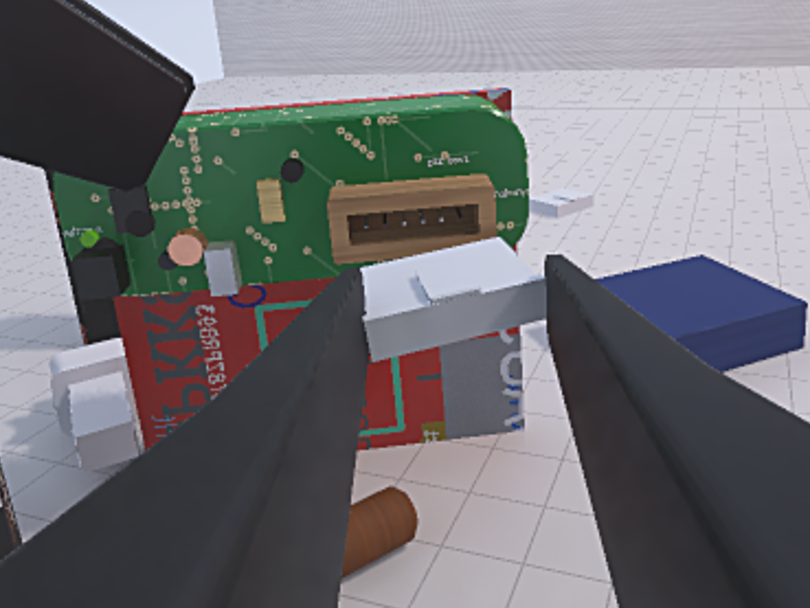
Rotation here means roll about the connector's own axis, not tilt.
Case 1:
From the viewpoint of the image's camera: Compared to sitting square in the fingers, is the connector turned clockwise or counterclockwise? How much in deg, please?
counterclockwise, 5.0°

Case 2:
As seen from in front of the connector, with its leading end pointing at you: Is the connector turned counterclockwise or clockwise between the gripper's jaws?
clockwise

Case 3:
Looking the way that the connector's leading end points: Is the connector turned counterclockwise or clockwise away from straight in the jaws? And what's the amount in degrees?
counterclockwise, 5.0°

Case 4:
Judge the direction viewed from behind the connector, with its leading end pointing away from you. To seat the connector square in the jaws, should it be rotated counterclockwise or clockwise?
clockwise
